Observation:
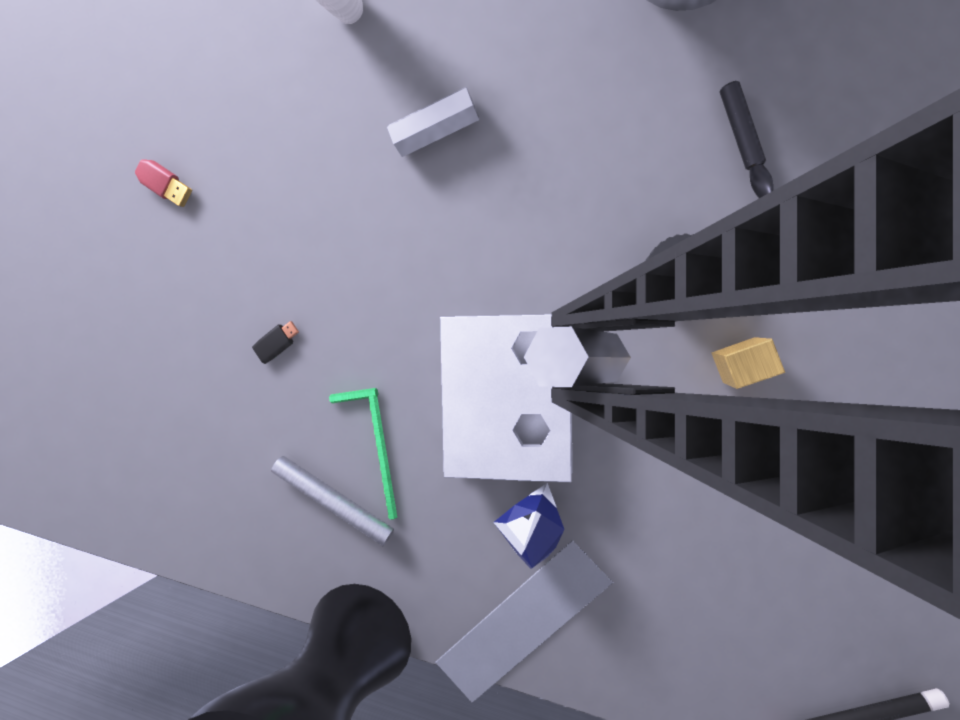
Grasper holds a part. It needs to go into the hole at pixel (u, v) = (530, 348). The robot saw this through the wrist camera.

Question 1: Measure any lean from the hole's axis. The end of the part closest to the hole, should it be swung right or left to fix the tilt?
It should be swung left.
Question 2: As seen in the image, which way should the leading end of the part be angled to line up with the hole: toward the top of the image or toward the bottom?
top
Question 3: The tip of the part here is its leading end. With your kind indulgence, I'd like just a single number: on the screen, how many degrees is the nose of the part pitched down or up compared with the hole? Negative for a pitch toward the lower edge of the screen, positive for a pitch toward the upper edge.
-3°
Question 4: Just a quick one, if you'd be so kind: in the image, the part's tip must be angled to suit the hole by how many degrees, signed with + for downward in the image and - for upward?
-3°
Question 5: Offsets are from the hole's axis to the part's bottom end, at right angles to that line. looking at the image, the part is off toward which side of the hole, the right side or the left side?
the right side
